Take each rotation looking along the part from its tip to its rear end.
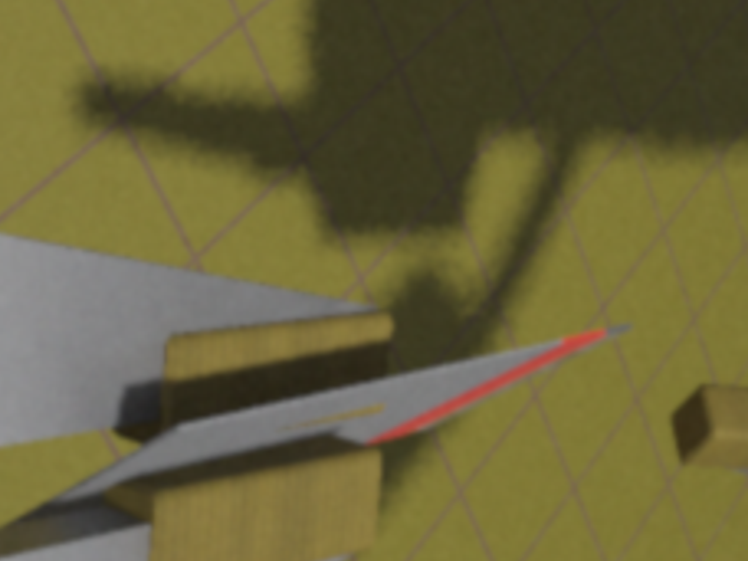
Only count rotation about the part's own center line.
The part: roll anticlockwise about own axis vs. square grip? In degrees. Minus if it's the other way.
-30
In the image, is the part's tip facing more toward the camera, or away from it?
Away
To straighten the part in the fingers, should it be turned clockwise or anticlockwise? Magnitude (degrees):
30 degrees anticlockwise
